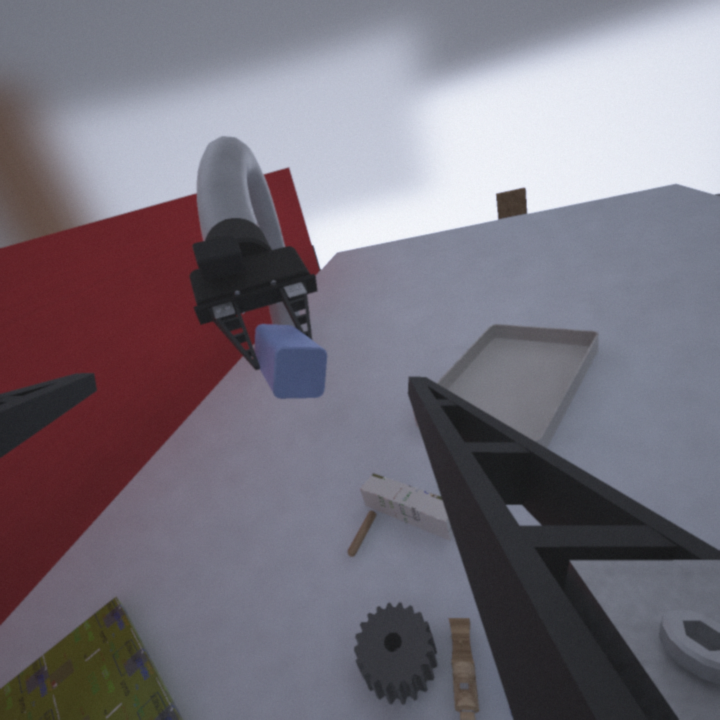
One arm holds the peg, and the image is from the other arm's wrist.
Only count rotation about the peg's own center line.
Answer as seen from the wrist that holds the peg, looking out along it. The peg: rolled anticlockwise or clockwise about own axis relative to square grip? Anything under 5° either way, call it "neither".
anticlockwise
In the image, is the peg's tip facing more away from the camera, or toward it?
toward
